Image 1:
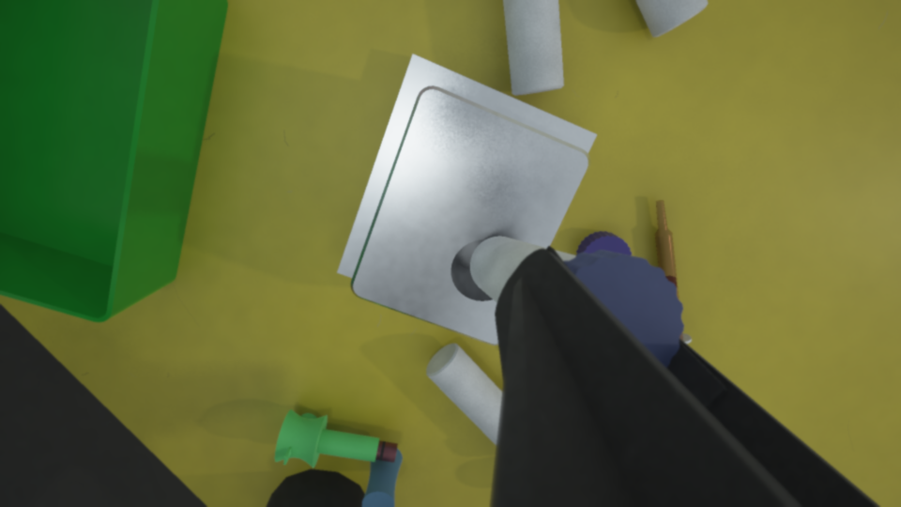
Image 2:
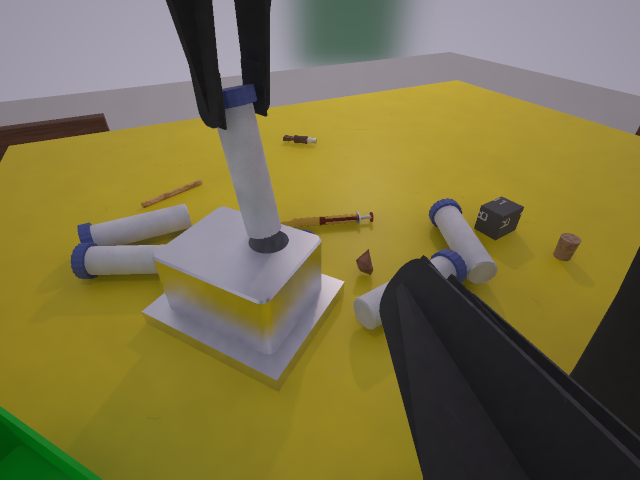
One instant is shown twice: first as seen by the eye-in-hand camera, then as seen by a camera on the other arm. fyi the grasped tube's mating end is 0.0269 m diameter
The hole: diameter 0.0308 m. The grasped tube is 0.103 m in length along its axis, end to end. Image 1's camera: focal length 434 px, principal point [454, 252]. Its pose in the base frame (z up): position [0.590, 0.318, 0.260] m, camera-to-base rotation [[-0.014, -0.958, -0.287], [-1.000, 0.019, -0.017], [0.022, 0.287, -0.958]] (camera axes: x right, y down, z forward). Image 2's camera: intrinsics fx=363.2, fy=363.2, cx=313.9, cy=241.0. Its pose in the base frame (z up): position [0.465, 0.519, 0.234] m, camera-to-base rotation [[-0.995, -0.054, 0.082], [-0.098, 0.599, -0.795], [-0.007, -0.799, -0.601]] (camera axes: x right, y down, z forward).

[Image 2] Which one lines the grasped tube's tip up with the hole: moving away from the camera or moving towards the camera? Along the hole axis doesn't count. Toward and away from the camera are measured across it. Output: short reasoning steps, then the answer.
Image 2: tip at [264, 231], hole at [268, 240]
Image 1: tip at [498, 265], hole at [483, 271]
Let g be the gap along the axis, d the offset away from image 2's camera, and s the offset to the right in image 2
s ≈ -2.3 mm
In image 2 it looks 7.7 mm out along the axis: 0.8 g + 0.59 d = 7.7
In image 1 it looks 7.3 mm across the axis (right is positive): 1.0 d + 0.02 s = 7.3
Solving: g = 4.2 mm, d = 7.3 mm
Answer: Towards
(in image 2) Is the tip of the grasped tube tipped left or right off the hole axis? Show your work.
Tip at [264, 231]
50 mm back along its center line: [248, 168]
If it were straight, that would be at [258, 172]
The difference has a component of 9.5 px left
At about 1.44 px/mm, that's 9.5 / 1.44 = 6.6 mm
Its tail end leans asin(6.6 / 50) = 8° that way, so its tip points right
Answer: Right
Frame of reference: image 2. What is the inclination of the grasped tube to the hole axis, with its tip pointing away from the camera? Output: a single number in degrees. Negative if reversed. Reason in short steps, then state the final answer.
Tip at [264, 231]
50 mm back along its center line: [248, 168]
If it were straight, that would be at [258, 172]
The difference has a component of 5.7 px away from the camera
At about 0.63 px/mm, that's 5.7 / 0.63 = 9.0 mm
Its tail end leans asin(9.0 / 50) = 10° that way, so its tip points towards the camera
Answer: -10
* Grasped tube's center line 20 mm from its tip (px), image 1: [510, 271]
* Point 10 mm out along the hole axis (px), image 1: [485, 278]
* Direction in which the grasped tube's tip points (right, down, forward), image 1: [-0.16, -0.11, 0.98]
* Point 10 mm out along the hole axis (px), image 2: [267, 230]
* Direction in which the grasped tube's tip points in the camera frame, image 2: [0.17, 0.87, 0.46]
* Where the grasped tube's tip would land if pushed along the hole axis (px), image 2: [265, 235]
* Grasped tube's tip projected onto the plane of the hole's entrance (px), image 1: [497, 262]
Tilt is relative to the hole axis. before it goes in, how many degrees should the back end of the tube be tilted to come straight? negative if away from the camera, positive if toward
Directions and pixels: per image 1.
-7°
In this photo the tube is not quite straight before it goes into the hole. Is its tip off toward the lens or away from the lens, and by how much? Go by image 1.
Away from the lens, 7°
